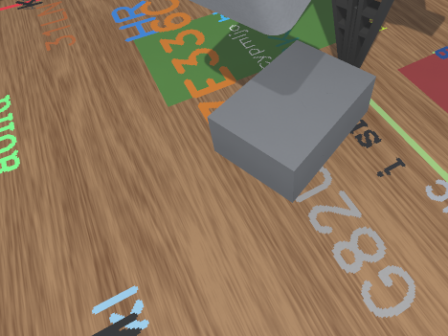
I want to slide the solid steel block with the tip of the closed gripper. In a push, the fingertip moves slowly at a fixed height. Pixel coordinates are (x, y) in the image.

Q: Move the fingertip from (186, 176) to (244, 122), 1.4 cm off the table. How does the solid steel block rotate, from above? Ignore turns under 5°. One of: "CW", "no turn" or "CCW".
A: CW
